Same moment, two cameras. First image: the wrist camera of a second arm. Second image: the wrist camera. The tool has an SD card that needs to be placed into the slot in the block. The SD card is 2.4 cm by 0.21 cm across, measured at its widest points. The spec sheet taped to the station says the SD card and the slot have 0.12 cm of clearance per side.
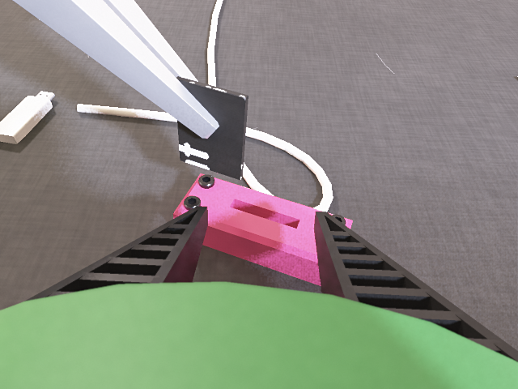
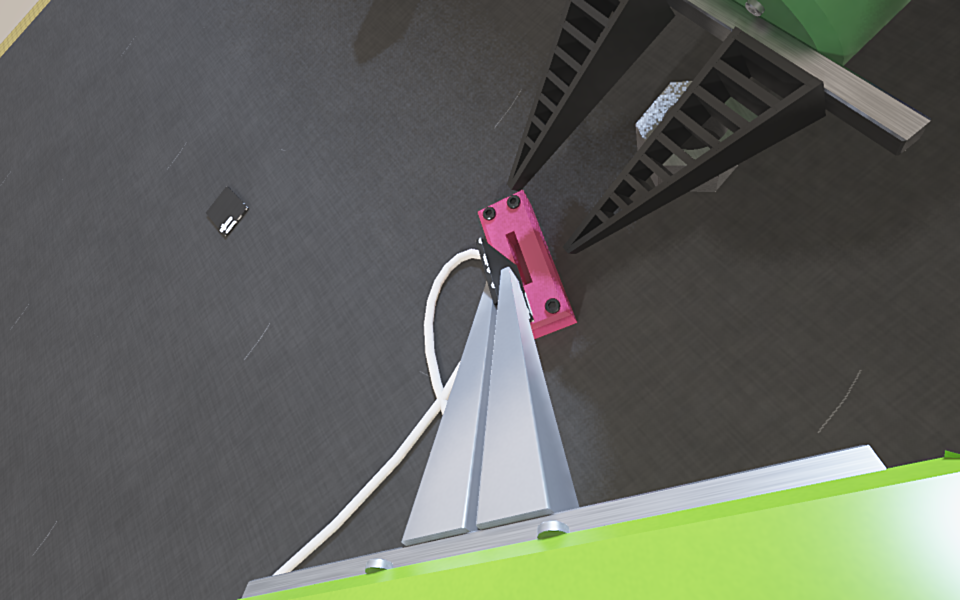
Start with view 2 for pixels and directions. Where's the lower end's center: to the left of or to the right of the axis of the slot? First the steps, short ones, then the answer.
Lower end at x=523, y=293, slot at x=518, y=257
Gap along the axis ≈ 13.8 mm
Pushed straight in, it lands at x=532, y=303
Its miss has a component of 12.4 px right
Scale that way ≈ 2.3 px/mm
Offset = 12.4 / 2.3 = 5.4 mm
=> right
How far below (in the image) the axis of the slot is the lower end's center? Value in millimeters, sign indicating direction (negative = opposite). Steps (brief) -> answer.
Lower end at x=523, y=293, slot at x=518, y=257
Gap along the axis ≈ 13.8 mm
Pushed straight in, it lands at x=532, y=303
Its miss has a component of 46.9 px toward the bottom of the picture
Scale that way ≈ 2.23 px/mm
Offset = 46.9 / 2.23 = 21.0 mm
=> +21.0
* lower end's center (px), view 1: x=210, y=169
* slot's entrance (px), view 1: x=264, y=213
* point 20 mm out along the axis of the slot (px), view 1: x=268, y=175
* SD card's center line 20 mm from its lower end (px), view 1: x=210, y=120
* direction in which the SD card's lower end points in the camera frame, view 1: [-0.08, 0.74, 0.67]
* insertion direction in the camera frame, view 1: [-0.05, 0.67, 0.74]
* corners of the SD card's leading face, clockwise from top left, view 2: x=512, y=267, x=517, y=265, x=534, y=321, x=529, y=323
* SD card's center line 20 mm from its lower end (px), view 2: x=501, y=279
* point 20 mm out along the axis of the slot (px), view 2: x=503, y=239
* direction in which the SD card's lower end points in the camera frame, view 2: [0.46, 0.23, 0.86]
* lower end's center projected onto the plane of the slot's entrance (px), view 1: x=212, y=194
